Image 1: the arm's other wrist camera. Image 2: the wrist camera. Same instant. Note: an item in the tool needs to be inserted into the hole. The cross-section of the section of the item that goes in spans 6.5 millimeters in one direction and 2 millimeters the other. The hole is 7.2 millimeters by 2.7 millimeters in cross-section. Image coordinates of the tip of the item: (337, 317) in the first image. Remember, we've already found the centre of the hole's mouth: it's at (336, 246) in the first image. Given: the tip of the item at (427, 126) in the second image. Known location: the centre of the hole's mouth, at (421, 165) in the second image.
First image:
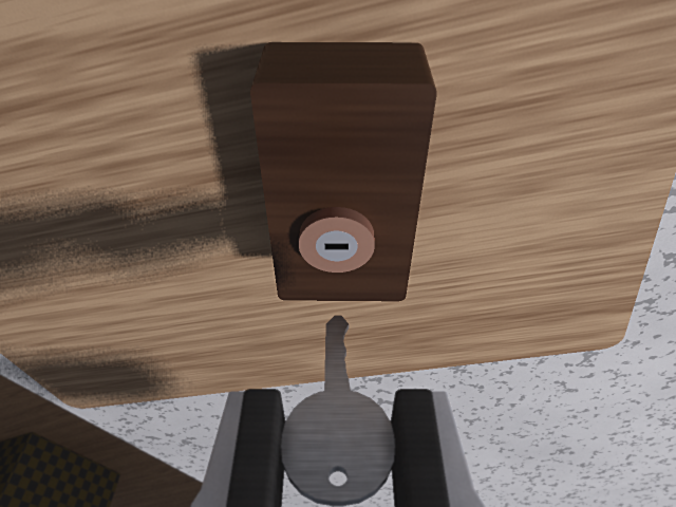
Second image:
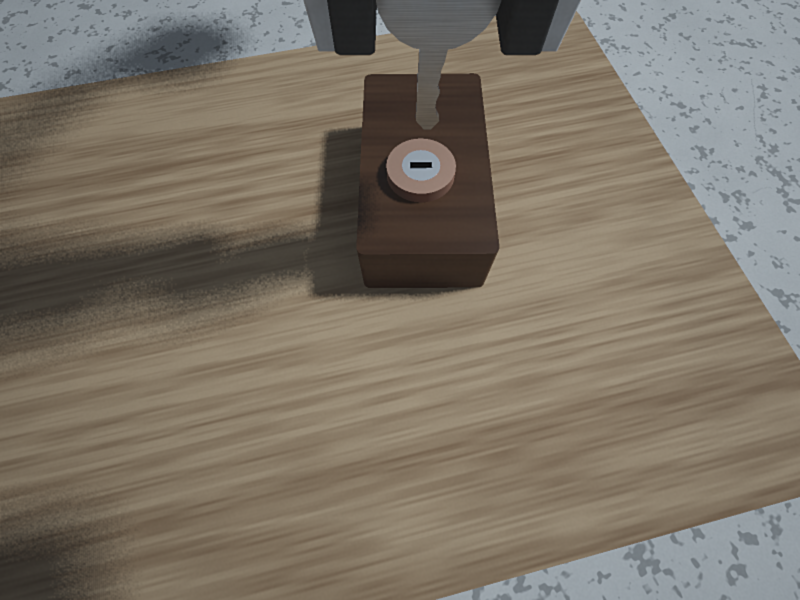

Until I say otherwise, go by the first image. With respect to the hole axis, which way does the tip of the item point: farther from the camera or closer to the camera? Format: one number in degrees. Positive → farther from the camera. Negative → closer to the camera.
0
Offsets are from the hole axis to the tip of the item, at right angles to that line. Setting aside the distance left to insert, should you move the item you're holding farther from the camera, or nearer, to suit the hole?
Nearer
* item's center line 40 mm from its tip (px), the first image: (337, 465)
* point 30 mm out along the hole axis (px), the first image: (335, 327)
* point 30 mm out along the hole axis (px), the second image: (425, 85)
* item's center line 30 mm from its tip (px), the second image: (437, 11)
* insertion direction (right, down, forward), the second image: [0.01, 0.39, 0.92]
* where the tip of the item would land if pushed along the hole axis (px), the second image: (423, 179)
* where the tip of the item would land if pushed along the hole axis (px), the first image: (338, 260)
